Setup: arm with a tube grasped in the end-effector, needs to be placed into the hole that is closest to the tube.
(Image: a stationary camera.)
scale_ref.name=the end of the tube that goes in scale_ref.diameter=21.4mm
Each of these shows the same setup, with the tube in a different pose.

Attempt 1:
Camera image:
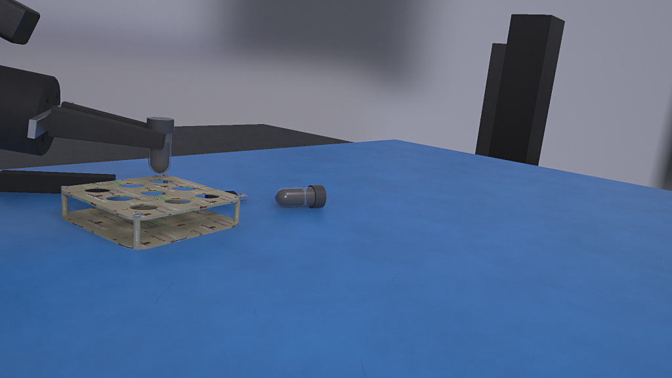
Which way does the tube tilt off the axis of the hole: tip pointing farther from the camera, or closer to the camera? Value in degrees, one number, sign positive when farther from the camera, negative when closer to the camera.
0
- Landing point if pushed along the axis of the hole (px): (159, 180)
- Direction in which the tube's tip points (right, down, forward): [-0.09, 0.97, 0.22]

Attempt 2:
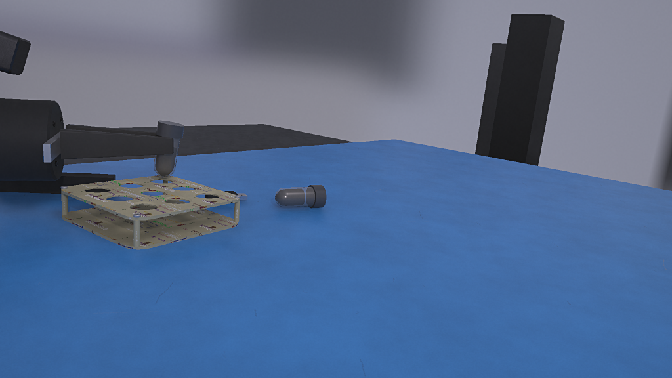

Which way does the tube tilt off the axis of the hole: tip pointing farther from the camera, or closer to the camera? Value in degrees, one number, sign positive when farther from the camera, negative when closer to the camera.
0
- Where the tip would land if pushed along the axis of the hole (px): (162, 179)
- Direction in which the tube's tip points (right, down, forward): [-0.21, 0.96, 0.18]

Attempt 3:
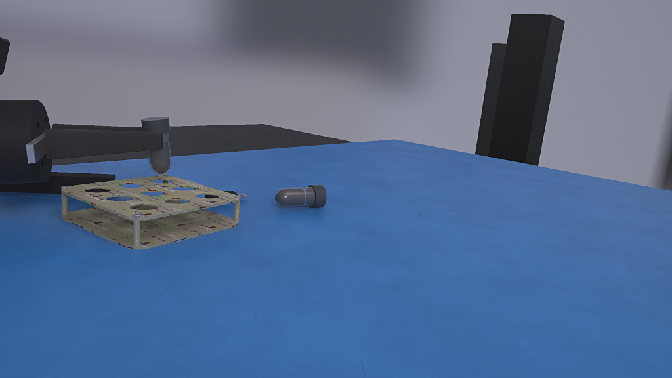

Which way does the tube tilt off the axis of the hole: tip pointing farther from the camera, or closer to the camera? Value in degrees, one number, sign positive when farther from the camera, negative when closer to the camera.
0
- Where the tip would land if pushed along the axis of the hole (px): (161, 181)
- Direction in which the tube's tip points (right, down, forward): [0.03, 0.96, 0.27]

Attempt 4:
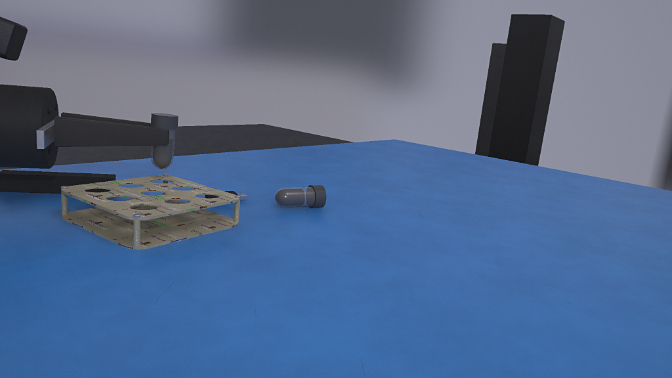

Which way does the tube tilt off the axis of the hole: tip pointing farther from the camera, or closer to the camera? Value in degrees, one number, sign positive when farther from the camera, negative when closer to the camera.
-1
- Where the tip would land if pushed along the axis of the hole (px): (161, 179)
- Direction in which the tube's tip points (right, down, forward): [-0.13, 0.97, 0.20]

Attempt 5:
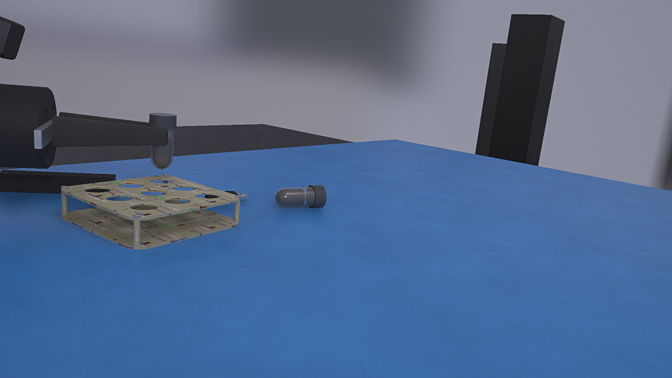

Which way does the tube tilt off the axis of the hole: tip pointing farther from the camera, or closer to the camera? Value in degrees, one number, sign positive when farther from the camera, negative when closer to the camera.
0
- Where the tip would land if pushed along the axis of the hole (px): (161, 180)
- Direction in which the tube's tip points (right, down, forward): [-0.10, 0.97, 0.22]

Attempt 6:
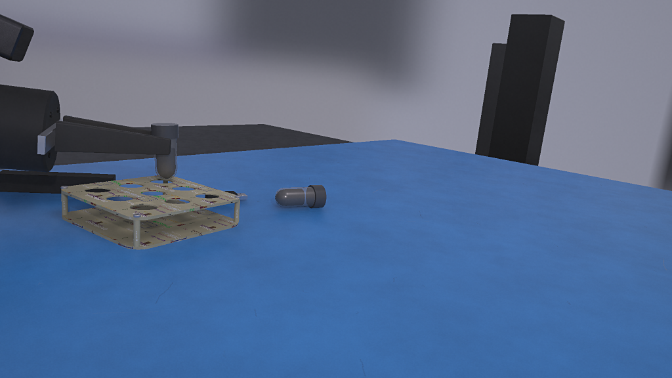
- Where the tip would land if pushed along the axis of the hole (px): (166, 181)
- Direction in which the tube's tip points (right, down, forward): [-0.04, 0.97, 0.23]
